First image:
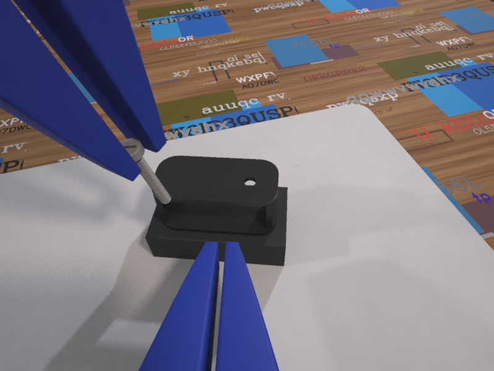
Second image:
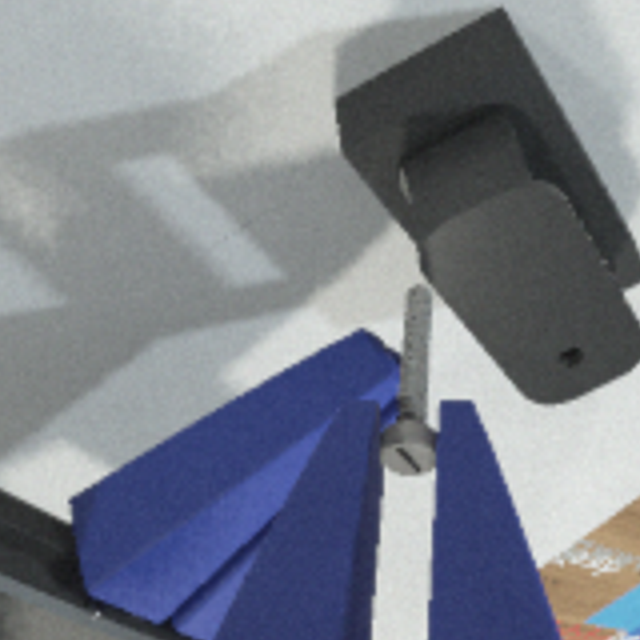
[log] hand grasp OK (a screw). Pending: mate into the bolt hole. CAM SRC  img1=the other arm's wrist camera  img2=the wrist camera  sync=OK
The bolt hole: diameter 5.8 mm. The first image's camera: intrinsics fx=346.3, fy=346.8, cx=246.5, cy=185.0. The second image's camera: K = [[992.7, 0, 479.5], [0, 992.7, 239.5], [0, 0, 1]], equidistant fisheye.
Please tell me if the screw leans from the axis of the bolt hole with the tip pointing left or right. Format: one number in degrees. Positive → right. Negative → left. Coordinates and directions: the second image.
11

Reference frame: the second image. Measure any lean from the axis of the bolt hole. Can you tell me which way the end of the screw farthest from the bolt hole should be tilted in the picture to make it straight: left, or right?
Right
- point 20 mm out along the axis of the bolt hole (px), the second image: [598, 432]

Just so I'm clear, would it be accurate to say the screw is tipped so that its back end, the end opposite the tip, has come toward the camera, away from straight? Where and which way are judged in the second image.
Yes
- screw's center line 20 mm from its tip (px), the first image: [148, 175]
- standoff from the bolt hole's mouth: 0.0015 m
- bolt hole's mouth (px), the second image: [571, 357]
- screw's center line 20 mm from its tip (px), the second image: [414, 373]
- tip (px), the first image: [166, 199]
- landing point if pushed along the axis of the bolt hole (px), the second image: [418, 287]
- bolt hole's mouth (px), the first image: [250, 181]
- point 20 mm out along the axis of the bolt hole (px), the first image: [248, 150]
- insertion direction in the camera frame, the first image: [0.03, 0.67, 0.74]
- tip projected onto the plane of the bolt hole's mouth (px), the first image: [166, 201]

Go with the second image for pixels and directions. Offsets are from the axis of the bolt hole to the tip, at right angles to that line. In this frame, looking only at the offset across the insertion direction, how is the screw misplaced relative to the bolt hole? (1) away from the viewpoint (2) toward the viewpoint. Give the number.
2

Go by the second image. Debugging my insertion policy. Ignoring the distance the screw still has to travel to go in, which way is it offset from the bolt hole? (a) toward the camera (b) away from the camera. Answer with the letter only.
a
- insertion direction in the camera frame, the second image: [-0.20, -0.65, 0.73]
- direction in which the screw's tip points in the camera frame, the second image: [0.00, -0.63, 0.78]
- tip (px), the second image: [420, 293]

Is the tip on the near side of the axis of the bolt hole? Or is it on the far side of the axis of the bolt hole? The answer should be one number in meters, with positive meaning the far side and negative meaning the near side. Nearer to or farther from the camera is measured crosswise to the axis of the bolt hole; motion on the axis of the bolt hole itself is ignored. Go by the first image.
-0.0038

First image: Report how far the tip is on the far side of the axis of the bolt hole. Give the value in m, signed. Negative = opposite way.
-0.0038
